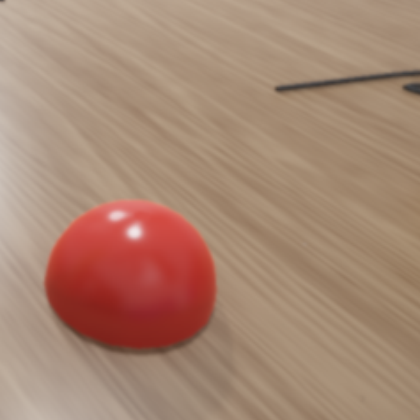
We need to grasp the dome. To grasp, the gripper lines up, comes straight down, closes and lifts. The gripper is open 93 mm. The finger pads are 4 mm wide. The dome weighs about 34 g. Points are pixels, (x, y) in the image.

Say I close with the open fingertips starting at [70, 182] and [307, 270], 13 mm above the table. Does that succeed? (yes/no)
no
